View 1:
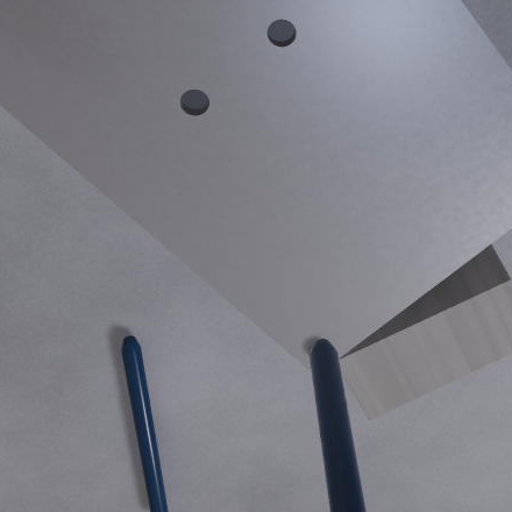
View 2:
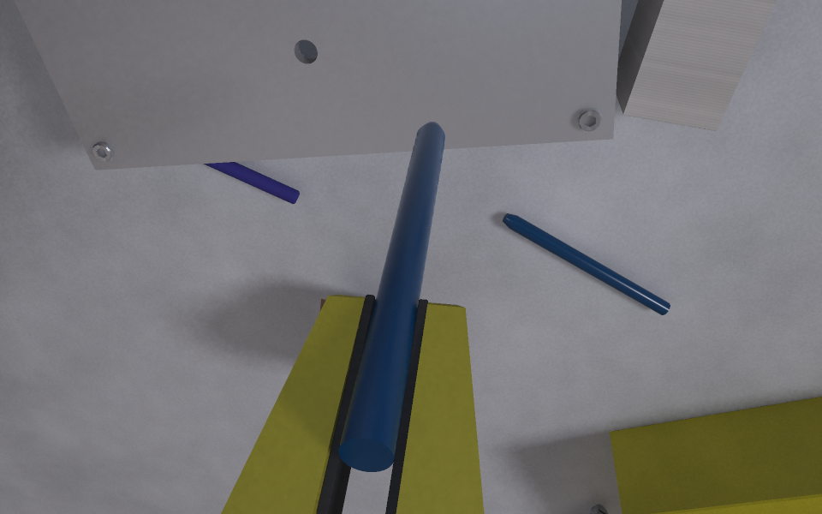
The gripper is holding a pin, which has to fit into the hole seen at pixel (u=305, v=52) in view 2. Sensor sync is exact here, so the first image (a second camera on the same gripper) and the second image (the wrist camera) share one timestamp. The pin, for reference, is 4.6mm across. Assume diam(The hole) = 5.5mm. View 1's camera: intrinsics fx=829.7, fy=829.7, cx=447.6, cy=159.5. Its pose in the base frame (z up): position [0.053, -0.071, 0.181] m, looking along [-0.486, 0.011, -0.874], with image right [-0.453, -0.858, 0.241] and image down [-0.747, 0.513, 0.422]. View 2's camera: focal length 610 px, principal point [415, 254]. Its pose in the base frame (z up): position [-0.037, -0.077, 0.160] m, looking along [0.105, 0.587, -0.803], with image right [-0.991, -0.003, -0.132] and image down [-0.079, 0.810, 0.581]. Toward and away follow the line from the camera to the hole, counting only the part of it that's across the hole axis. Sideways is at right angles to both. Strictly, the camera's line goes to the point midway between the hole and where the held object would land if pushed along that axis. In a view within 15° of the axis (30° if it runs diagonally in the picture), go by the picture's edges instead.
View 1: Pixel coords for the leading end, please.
[322, 345]
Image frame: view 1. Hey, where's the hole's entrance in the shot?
[194, 102]
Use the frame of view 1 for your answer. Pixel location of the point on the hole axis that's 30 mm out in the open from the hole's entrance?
[189, 169]
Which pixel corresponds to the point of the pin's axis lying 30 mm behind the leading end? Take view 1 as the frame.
[344, 487]
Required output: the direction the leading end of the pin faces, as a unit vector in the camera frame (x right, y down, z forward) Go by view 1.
[-0.23, -0.45, 0.86]
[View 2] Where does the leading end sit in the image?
[432, 129]
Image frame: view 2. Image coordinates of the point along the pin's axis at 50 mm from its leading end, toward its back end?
[386, 355]
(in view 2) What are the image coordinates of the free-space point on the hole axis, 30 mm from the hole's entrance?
[261, 102]
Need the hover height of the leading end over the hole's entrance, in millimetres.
43.3 mm
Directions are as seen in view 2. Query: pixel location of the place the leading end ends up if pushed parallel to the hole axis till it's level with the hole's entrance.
[454, 47]
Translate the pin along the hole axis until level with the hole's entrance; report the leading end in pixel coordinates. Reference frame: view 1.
[300, 219]
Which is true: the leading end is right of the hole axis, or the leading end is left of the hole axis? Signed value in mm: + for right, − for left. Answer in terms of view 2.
27.4
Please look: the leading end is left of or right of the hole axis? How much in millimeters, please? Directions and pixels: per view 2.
right, 27.4 mm
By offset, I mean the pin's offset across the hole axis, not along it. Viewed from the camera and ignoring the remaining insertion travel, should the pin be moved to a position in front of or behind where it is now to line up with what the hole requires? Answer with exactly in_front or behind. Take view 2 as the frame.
behind
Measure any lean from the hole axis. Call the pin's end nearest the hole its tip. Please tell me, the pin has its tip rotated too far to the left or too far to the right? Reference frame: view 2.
Too far to the left.
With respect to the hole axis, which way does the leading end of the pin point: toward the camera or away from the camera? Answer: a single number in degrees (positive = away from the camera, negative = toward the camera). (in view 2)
-0.4
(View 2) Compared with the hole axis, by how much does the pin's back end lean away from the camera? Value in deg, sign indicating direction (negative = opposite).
0.4
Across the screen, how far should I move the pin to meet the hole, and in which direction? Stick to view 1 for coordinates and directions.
18.9 mm to the left
